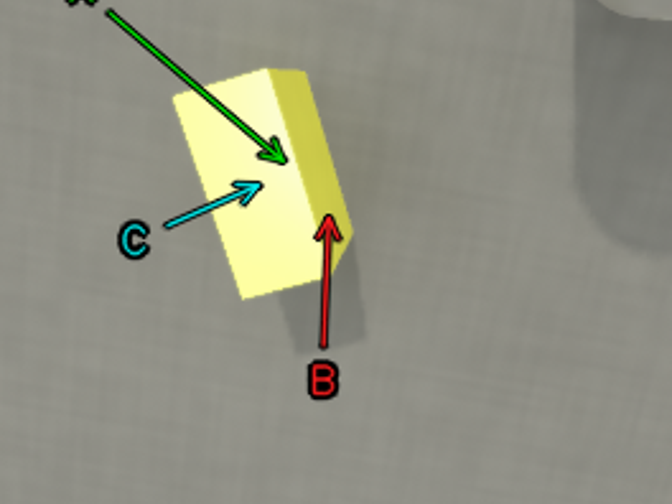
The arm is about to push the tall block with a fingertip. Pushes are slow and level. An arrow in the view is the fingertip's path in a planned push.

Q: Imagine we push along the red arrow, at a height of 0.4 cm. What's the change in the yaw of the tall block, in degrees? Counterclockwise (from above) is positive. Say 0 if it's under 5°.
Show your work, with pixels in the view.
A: The push goes from (323, 346) to (328, 218).
In the view, it goes mostly up.
The center of mass is at (276, 175). Projected to the push's height, it's at (292, 165).
The push's line passes right of the center of mass.
Pushing up, right of the center of mass, turns it counterclockwise.
Answer: 8
